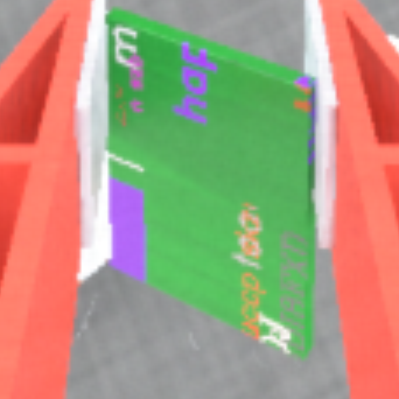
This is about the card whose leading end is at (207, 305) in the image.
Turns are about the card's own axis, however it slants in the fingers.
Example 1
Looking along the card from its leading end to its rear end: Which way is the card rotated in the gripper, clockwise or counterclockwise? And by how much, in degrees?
Counterclockwise, 31°
